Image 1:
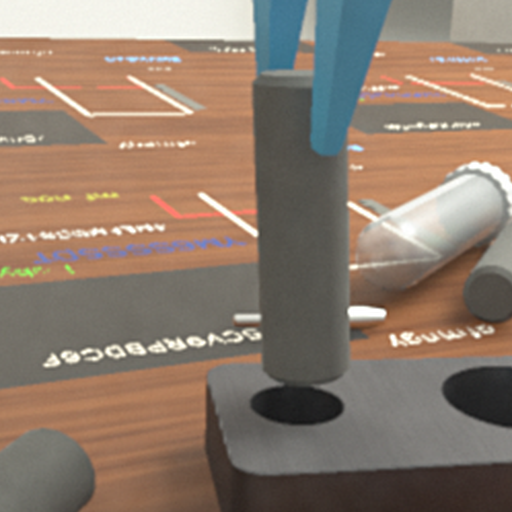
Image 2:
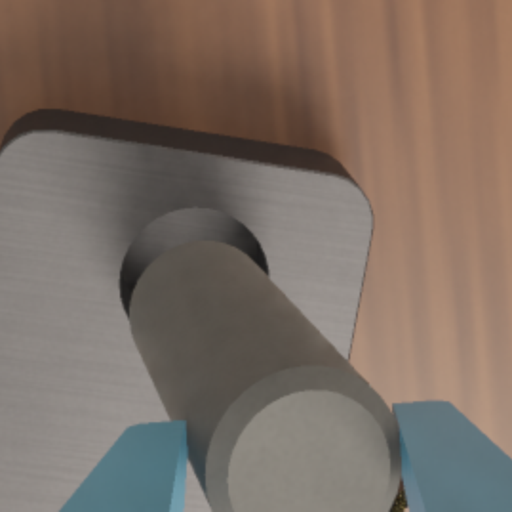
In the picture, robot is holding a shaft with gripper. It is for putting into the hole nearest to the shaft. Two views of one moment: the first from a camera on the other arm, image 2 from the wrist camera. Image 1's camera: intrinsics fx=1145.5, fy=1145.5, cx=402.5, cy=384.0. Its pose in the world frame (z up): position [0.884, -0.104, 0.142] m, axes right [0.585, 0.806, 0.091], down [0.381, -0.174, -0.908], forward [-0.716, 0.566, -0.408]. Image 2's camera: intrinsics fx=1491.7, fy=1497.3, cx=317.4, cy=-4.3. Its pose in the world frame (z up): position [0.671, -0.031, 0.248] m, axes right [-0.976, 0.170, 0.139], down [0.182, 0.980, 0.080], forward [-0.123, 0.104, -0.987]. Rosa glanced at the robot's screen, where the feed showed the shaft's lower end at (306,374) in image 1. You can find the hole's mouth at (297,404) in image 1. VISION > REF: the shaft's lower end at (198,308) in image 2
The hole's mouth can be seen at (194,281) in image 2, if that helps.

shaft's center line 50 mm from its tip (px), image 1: (301,167)
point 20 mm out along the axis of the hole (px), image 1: (301,328)
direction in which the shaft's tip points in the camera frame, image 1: [-0.01, 0.94, 0.34]
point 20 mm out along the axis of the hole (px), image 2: (203,320)
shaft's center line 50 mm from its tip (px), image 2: (268,411)
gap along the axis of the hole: 7.9 mm
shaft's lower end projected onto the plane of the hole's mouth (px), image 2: (195,294)
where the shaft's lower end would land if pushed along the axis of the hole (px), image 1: (304,403)

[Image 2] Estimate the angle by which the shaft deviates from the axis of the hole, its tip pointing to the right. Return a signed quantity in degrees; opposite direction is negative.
-6.3

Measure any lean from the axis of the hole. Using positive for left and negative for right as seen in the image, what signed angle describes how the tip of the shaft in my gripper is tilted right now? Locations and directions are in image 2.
6.3°

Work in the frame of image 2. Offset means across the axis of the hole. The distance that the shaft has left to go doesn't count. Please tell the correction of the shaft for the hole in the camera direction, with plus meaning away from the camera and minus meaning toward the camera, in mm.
-1.9 mm

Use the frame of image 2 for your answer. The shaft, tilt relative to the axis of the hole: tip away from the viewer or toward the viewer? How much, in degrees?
away, 1.2 deg
